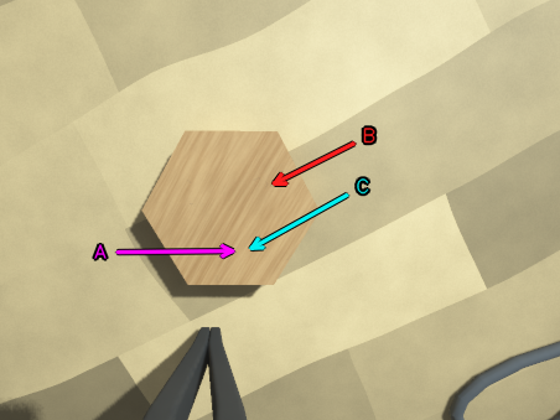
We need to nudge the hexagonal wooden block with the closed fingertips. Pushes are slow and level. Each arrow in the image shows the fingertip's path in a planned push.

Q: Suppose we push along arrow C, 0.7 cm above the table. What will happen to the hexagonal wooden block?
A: It slides, and turns clockwise by about 35° (seen from above).
